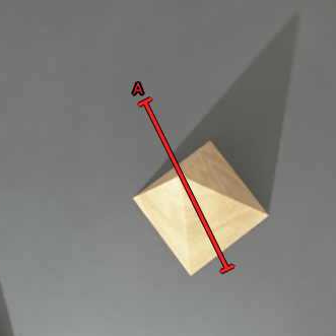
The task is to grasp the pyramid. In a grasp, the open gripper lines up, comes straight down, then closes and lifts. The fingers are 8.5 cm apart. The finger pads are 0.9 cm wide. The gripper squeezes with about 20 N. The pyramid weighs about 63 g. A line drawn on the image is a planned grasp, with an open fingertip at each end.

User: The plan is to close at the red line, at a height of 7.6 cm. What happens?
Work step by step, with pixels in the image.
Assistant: Open fingertips: [144, 101] and [227, 268]
Way in: clear.
The fingers overlap it by 2.4 cm from their tips.
Width at the pads: 1.6 cm
Once gripped, the pads press on it about 15° from head-on.
Weight: about 63 g
Center of mass: [196, 200], 0.0 cm horizontally from the middle of where it's gripped
The pads can hold that.
Answer: It's held firmly, and lifts cleanly.
